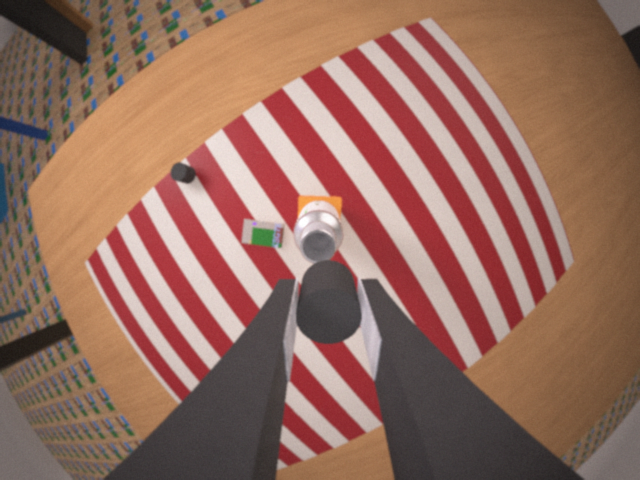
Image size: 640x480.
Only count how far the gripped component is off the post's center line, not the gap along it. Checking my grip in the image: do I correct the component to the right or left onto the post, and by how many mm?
Left, 4.5 mm
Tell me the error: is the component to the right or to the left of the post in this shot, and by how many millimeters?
To the right, 4.5 millimeters
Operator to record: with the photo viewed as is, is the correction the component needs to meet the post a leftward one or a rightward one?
Leftward
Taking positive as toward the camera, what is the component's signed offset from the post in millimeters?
-7.8 mm
